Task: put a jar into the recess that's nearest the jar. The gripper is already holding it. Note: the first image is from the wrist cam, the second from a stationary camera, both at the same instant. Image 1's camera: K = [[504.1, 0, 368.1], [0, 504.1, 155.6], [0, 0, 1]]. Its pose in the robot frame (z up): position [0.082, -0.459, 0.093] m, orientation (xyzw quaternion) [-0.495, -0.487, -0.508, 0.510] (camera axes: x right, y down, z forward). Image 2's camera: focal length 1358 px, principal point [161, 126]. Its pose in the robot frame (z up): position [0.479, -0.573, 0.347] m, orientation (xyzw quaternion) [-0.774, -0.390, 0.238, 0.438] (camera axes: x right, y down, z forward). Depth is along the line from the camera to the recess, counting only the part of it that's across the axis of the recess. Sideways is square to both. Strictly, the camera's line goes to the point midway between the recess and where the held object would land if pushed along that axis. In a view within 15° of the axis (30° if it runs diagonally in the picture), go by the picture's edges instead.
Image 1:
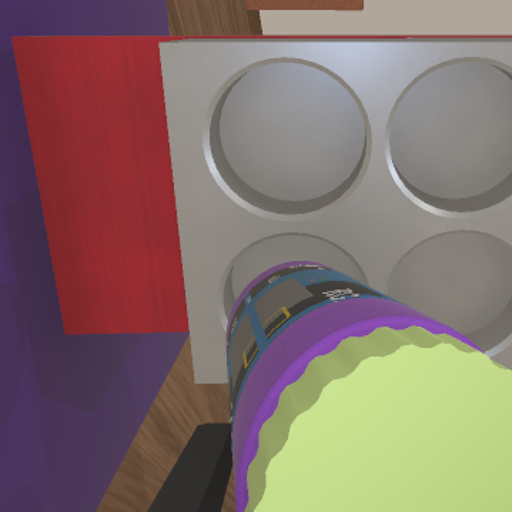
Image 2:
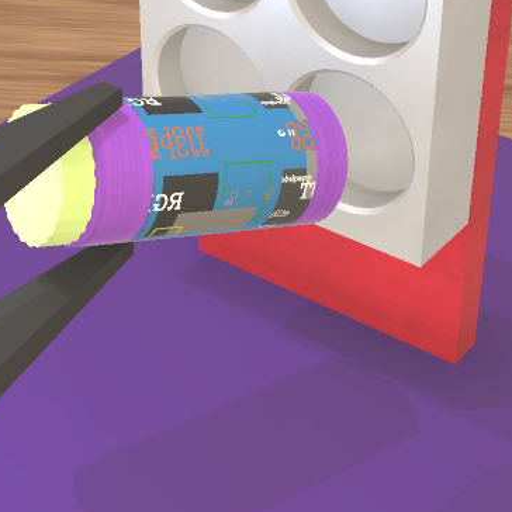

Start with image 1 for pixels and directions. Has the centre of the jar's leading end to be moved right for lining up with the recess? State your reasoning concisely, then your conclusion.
Leading end at [297, 330], recess at [294, 303]
Gap along the axis ≈ 21.9 mm
Pushed straight in, it lands at [303, 298]
Its miss has a component of 7.2 px right
Scale that way ≈ 2.45 px/mm
Offset = 7.2 / 2.45 = 2.9 mm
Answer: no
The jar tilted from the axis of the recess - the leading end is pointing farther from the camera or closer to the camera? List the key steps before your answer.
Leading end at [297, 330]
50 mm back along its center line: [325, 372]
If it were straight, that would be at [279, 440]
The difference has a component of 60.5 px closer to the camera
At about 3.09 px/mm, that's 60.5 / 3.09 = 19.6 mm
Its back end leans asin(19.6 / 50) = 23° that way, so its leading end points farther from the camera
Answer: farther
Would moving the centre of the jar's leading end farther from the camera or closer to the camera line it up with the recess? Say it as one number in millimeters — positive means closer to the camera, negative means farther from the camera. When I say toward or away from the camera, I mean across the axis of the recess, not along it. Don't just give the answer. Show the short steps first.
Image 1: leading end at [297, 330], recess at [294, 303]
Image 2: leading end at [308, 157], recess at [344, 143]
Let g be the gap along the axis, d the offset away from image 1's camera, and s the offset to the right in image 1
s ≈ 3.0 mm
In image 1 it looks 9.1 mm out along the axis: 0.53 g + 0.85 d - 0.01 s = 9.1
In image 2 it looks 14.1 mm out along the axis: 0.68 g - 0.37 d - 0.63 s = 14.1
Solving: g = 21.9 mm, d = -2.9 mm
Answer: -2.9
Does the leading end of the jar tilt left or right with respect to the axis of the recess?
left
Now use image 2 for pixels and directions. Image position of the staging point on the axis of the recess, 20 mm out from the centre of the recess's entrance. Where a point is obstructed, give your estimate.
[316, 164]
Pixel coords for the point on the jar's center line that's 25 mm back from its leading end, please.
[255, 160]
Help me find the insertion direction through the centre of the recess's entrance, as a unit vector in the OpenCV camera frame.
[0.64, -0.40, 0.66]
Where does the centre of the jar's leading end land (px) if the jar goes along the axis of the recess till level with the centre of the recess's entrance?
[340, 133]
